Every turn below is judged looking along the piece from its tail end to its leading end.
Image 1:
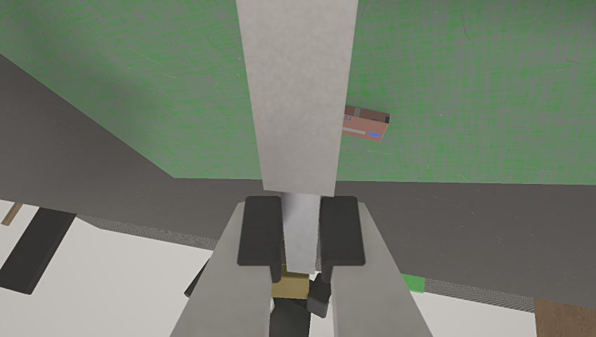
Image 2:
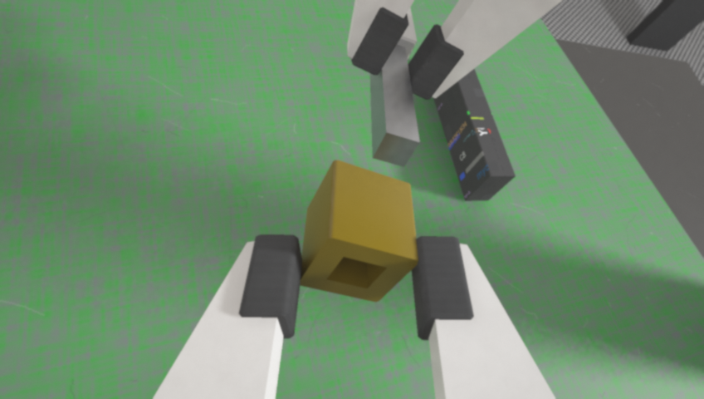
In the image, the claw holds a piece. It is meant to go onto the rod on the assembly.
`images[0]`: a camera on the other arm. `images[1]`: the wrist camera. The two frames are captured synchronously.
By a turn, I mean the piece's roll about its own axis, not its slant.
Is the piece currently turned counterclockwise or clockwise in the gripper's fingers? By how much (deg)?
clockwise, 23.6°

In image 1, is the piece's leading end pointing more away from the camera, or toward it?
toward
